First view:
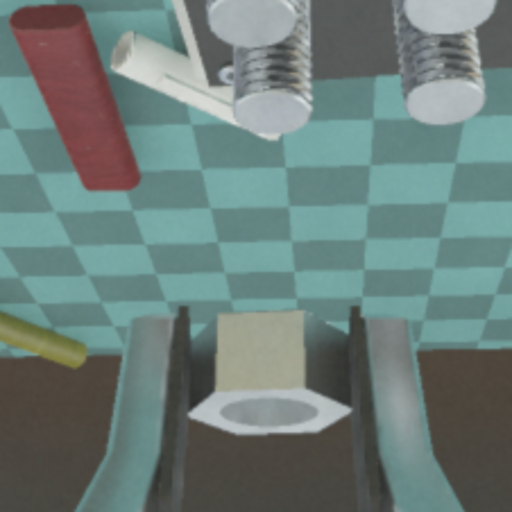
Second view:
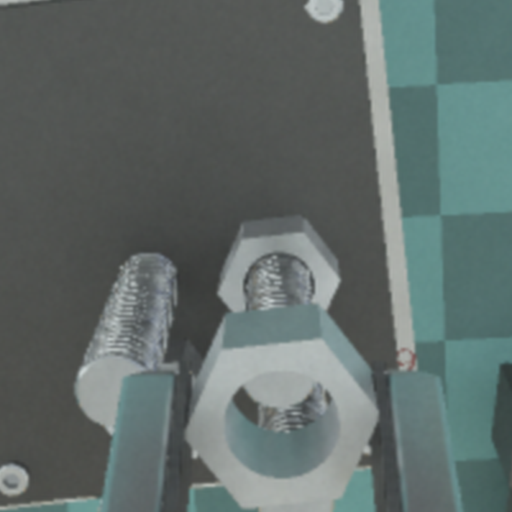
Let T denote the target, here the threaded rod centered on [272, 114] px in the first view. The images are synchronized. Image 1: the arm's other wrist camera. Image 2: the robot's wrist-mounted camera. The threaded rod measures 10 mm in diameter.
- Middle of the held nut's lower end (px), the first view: (269, 335)
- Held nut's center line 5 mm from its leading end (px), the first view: (269, 380)
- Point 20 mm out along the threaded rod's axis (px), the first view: (272, 271)
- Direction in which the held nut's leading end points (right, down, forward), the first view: [0.00, -0.79, 0.61]
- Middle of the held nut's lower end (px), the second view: (281, 381)
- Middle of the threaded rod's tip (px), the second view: (279, 373)
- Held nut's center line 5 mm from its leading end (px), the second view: (281, 406)
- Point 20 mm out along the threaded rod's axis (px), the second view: (279, 462)
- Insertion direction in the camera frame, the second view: [0.00, -0.17, 0.99]
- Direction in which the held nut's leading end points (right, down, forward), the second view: [0.00, -0.17, 0.99]
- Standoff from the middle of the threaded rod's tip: 23 mm
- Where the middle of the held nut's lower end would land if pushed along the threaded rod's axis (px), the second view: (281, 291)
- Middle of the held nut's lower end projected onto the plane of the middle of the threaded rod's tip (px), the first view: (269, 160)

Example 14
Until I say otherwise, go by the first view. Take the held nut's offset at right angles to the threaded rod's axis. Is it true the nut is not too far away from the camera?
No

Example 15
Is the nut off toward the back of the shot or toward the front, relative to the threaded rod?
Toward the back

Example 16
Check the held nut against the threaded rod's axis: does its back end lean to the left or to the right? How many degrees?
0 degrees

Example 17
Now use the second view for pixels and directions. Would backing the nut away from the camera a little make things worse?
No

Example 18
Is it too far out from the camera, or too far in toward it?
Too far in toward the camera, 11 mm.
